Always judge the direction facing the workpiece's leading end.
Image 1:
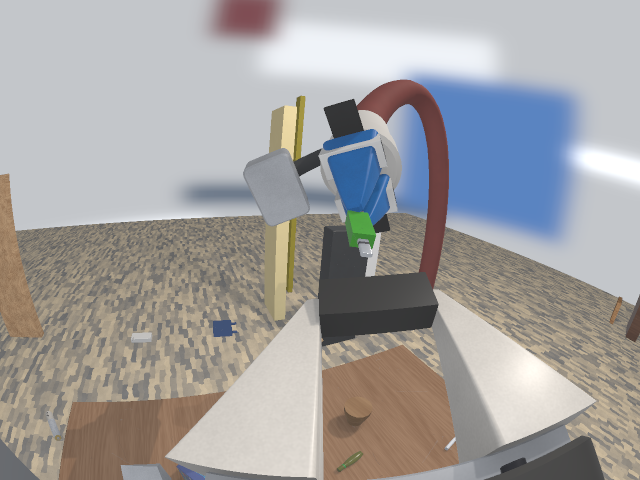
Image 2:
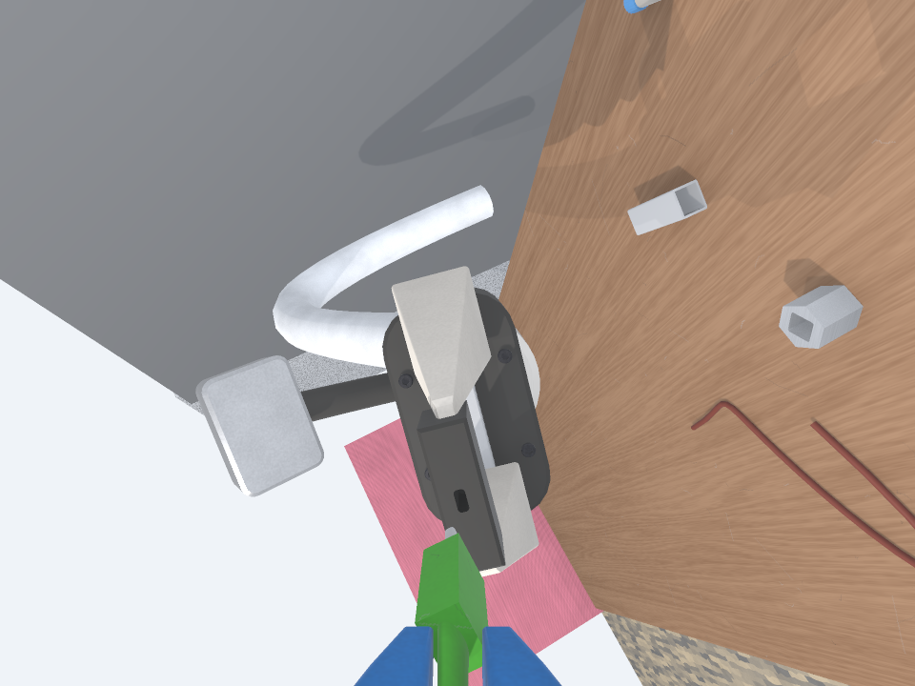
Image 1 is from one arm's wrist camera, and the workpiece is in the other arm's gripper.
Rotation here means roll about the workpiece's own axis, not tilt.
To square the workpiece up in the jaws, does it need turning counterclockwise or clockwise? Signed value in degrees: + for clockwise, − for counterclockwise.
-27
